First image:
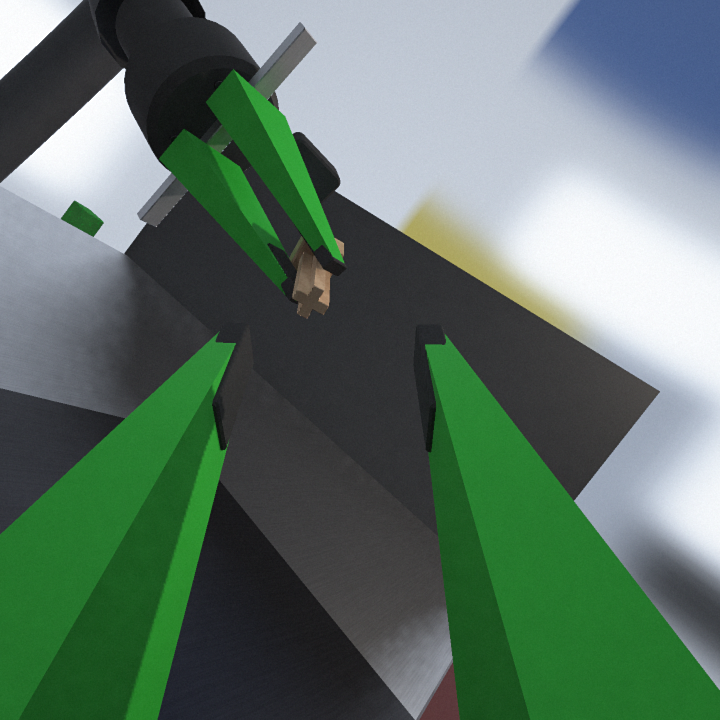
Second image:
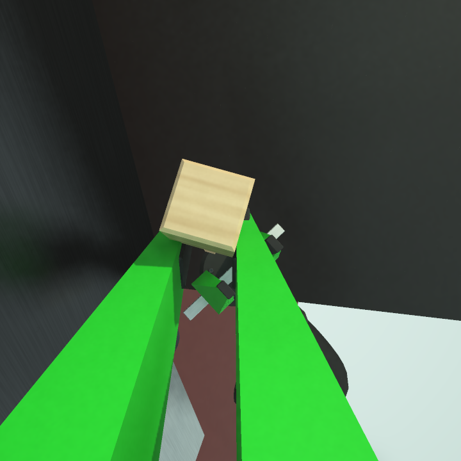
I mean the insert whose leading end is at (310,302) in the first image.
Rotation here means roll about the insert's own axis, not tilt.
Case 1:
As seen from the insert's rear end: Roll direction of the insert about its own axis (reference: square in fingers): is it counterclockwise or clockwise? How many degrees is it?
15° clockwise

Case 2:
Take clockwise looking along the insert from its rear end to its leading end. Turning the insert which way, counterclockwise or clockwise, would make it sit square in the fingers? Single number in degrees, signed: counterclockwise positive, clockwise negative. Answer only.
15

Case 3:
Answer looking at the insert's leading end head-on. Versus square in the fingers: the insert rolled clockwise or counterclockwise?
counterclockwise
